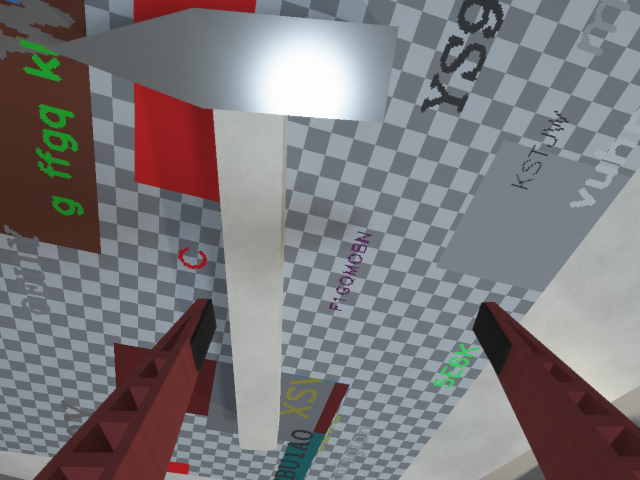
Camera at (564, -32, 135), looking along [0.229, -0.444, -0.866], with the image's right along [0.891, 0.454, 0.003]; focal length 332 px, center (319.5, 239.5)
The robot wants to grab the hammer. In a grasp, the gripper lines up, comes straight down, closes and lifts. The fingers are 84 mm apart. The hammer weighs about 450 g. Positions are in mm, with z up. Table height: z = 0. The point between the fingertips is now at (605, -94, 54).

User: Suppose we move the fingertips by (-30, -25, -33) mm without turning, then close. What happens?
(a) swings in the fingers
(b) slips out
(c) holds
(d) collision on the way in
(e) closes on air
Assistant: e

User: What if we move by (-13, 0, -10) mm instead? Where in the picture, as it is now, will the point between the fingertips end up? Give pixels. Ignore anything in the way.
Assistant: (311, 280)
